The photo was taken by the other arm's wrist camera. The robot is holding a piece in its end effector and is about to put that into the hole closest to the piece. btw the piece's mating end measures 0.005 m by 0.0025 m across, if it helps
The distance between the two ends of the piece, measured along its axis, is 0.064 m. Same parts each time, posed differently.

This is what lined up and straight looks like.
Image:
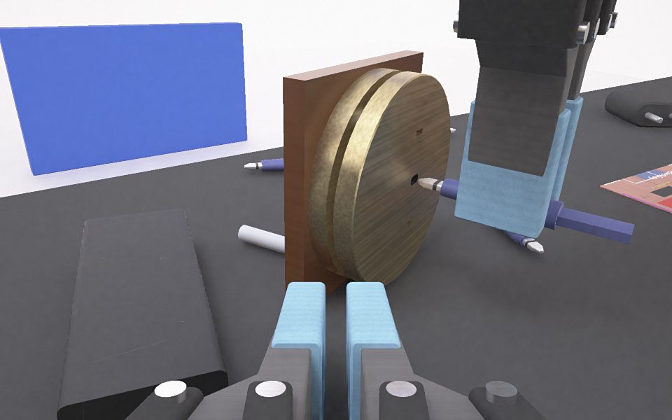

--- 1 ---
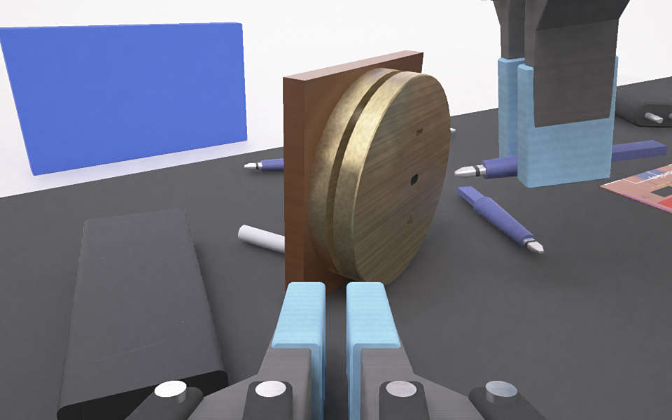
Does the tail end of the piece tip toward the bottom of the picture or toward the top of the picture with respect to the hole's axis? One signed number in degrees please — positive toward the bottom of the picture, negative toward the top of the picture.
-21

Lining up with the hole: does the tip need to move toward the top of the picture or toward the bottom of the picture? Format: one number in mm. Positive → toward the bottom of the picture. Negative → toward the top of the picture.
+5.1
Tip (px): (455, 173)
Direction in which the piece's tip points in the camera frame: [-0.99, 0.13, 0.06]

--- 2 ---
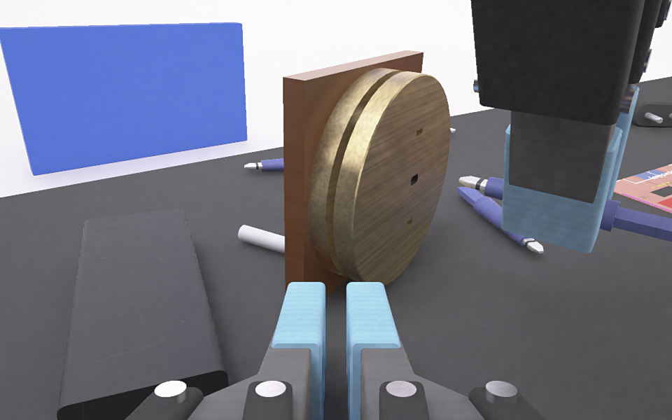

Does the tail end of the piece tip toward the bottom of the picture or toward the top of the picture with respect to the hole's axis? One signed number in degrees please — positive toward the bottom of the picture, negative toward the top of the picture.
0

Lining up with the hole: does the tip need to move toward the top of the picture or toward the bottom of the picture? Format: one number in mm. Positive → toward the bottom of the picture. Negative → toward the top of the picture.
+3.6
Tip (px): (460, 179)
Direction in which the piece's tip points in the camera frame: [-0.84, -0.26, 0.48]

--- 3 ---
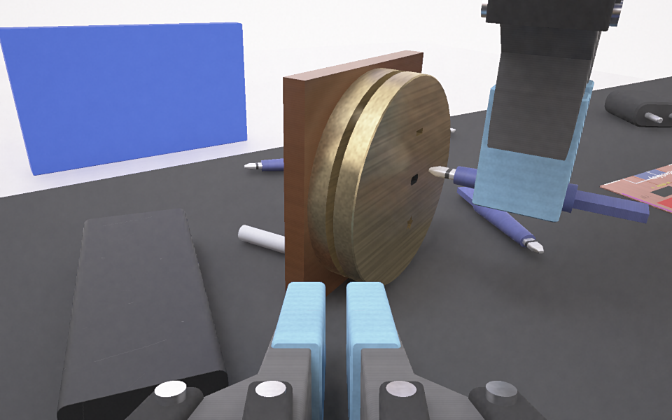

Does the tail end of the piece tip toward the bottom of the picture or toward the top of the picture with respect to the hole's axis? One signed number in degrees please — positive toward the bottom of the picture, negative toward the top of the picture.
-2

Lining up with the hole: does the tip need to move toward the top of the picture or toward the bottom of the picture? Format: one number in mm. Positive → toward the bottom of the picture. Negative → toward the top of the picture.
+4.5
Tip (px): (429, 169)
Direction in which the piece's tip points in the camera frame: [-0.88, -0.23, 0.41]

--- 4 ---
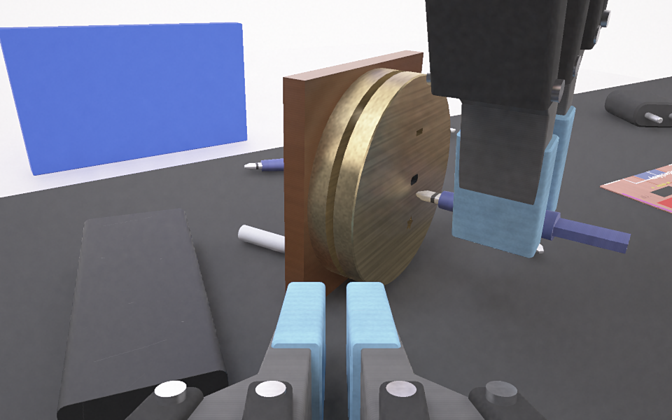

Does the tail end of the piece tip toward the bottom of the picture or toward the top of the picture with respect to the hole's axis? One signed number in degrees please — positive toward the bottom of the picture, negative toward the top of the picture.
-1

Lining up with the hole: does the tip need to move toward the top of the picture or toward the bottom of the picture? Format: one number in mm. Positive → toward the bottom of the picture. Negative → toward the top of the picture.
-4.3
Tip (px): (417, 193)
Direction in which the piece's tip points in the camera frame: [-0.83, -0.23, 0.51]

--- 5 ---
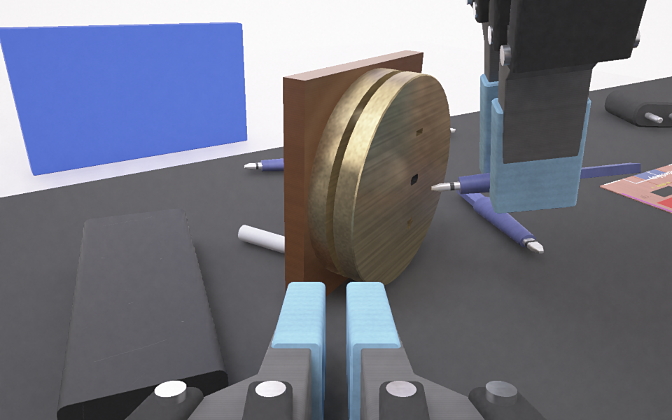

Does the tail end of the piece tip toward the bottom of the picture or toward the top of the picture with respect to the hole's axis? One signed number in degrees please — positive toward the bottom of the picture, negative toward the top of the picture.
-20

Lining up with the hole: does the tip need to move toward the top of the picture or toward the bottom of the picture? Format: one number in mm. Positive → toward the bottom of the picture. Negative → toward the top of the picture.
-1.4
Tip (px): (431, 188)
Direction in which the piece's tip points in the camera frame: [-0.99, 0.10, 0.14]

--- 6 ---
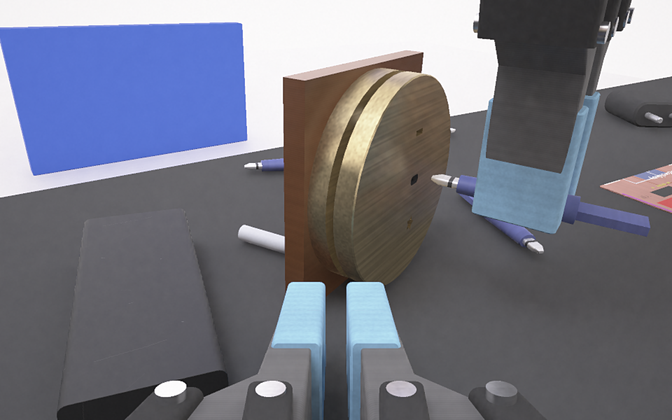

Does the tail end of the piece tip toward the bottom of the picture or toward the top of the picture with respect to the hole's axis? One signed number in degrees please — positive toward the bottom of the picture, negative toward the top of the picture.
-1

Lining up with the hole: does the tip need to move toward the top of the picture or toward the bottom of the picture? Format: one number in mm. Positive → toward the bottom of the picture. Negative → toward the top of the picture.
+2.1
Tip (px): (432, 177)
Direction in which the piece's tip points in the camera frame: [-0.90, -0.24, 0.36]

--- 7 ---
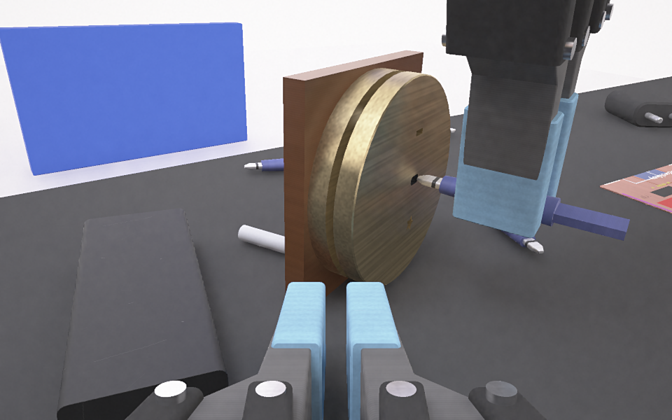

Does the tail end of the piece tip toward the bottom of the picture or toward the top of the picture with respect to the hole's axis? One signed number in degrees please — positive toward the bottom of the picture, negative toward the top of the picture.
0

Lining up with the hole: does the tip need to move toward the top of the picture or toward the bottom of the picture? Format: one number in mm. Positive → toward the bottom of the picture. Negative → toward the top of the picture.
+0.8
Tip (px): (418, 178)
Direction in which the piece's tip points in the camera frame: [-0.84, -0.26, 0.48]
